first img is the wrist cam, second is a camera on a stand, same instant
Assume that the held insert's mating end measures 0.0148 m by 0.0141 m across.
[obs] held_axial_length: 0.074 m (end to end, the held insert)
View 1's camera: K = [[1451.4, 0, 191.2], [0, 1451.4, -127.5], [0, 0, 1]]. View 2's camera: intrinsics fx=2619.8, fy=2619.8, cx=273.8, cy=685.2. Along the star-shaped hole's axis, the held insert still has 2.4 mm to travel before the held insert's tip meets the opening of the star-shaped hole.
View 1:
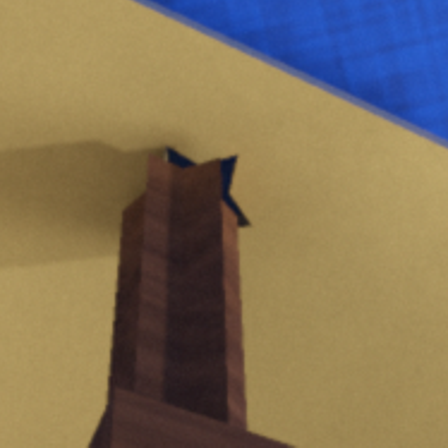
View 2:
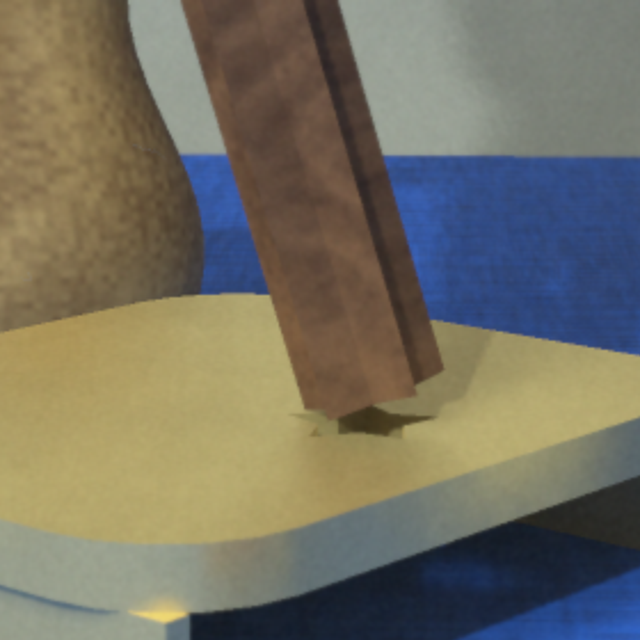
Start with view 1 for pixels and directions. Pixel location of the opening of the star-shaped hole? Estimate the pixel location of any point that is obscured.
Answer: (195, 199)

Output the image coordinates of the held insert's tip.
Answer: (181, 197)

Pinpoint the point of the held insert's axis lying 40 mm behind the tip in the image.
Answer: (177, 411)

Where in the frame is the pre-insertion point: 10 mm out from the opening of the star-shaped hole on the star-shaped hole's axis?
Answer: (191, 221)

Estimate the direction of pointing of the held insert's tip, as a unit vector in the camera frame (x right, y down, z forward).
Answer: [0.00, -0.33, 0.94]

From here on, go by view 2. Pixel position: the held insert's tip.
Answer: (374, 395)

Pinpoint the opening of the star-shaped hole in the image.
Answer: (361, 421)

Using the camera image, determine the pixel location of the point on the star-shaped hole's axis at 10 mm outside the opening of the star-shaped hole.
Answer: (362, 323)

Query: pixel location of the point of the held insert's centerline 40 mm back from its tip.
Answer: (258, 3)

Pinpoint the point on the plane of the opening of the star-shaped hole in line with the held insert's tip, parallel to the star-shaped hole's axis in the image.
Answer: (373, 418)

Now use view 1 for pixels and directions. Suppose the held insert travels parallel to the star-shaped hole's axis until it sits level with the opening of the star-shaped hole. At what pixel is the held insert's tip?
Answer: (182, 192)

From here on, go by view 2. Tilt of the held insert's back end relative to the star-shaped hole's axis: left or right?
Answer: left

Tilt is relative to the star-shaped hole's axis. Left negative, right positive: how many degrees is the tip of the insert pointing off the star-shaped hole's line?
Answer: 17°

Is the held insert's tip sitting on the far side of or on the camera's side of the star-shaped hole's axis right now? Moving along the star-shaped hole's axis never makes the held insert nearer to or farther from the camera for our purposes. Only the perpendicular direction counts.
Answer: far side

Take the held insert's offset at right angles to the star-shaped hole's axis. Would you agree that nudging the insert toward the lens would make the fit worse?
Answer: No

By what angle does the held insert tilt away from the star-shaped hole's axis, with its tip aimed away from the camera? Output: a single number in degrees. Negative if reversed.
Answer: -2
